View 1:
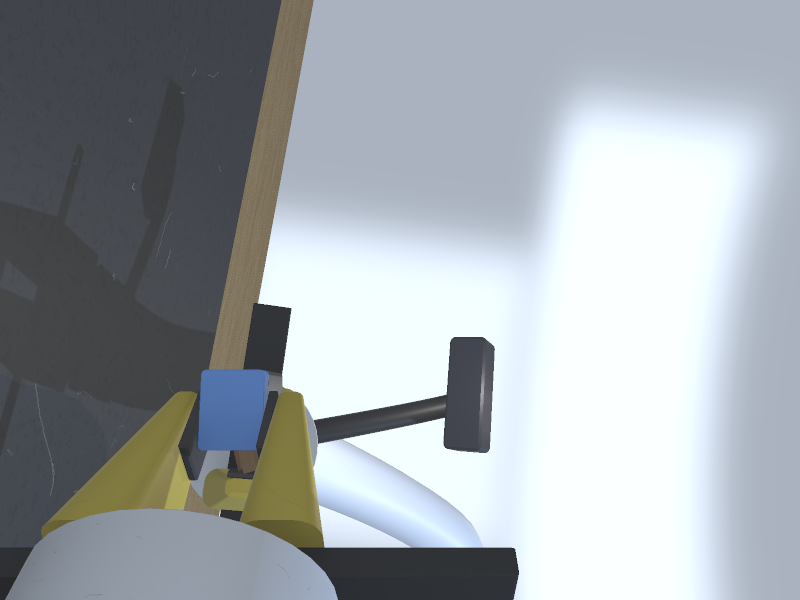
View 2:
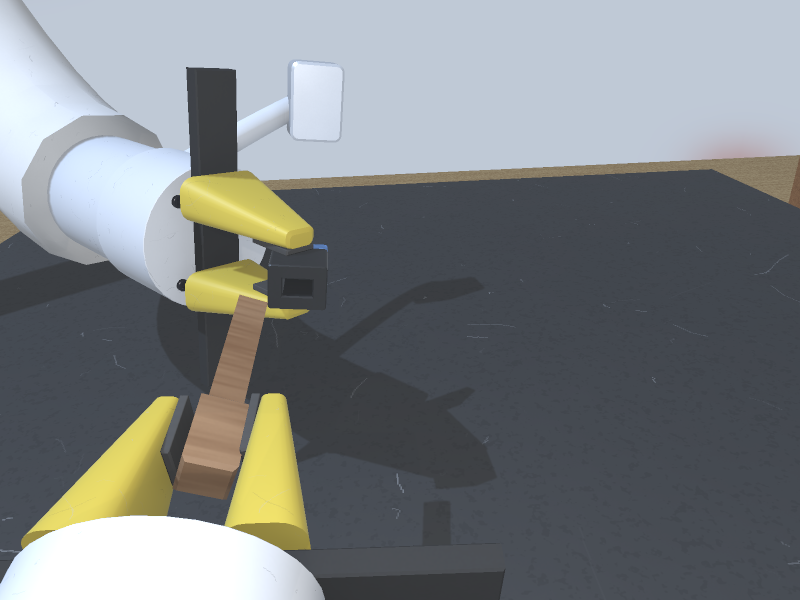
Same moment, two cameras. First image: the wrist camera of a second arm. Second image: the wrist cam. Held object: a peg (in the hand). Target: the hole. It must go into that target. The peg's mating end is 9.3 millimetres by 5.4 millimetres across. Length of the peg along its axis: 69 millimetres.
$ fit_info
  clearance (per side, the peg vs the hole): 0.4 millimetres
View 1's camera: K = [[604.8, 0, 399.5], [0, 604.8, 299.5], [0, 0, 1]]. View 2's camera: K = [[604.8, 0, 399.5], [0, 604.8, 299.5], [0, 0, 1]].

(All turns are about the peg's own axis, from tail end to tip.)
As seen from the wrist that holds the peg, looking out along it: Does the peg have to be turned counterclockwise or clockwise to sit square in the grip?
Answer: Counterclockwise
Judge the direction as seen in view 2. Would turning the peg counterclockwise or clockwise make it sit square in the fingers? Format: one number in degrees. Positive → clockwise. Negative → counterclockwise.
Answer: -21.7
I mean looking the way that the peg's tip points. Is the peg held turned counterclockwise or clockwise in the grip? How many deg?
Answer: Clockwise, 21.7°
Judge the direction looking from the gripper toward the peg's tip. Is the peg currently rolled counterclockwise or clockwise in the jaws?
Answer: Clockwise
